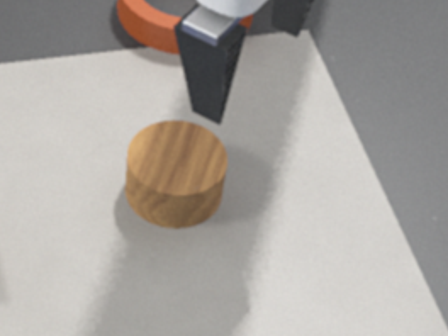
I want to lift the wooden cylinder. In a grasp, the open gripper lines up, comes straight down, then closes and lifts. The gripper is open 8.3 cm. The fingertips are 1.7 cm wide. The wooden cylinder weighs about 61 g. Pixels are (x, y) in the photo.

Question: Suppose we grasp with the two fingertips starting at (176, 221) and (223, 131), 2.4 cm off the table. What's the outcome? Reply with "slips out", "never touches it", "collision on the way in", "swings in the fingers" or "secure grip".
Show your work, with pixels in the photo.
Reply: Way in: clear.
The fingers overlap it by 0.9 cm from their tips.
Width at the pads: 6.0 cm
Once gripped, the pads press on it about 15° from head-on.
Weight: about 61 g
Center of mass: (175, 173), 1.6 cm horizontally from the middle of where it's gripped
The pads can hold that.
Answer: secure grip
